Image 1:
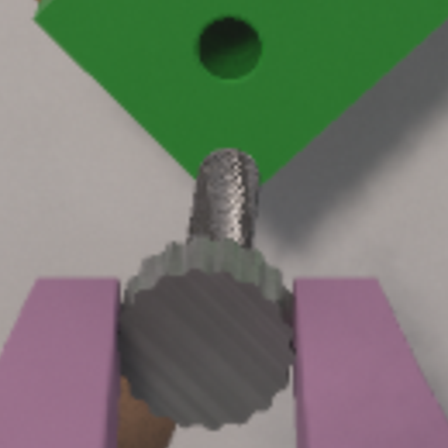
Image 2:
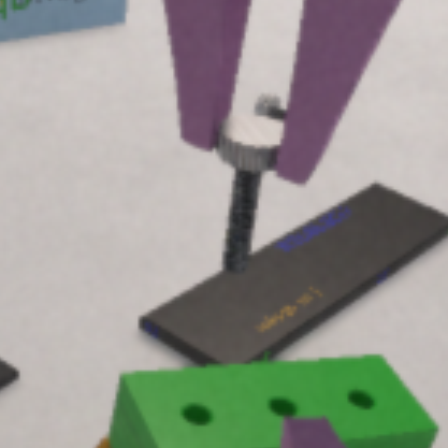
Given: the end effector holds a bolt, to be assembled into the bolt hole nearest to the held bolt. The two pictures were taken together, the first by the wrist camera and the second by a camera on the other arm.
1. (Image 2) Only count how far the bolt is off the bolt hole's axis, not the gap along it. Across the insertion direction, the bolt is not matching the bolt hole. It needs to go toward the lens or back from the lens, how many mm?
Back from the lens, 0.8 mm.
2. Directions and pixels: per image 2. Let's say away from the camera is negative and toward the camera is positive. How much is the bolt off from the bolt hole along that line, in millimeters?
+0.8 mm
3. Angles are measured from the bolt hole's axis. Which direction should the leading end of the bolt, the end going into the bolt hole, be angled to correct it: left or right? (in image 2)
left
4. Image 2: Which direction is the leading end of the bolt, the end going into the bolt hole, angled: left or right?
right
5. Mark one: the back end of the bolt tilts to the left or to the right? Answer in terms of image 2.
left
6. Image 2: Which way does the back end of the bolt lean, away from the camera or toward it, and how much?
Toward the camera, 5 degrees.
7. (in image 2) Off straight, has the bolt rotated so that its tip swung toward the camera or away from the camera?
Away from the camera
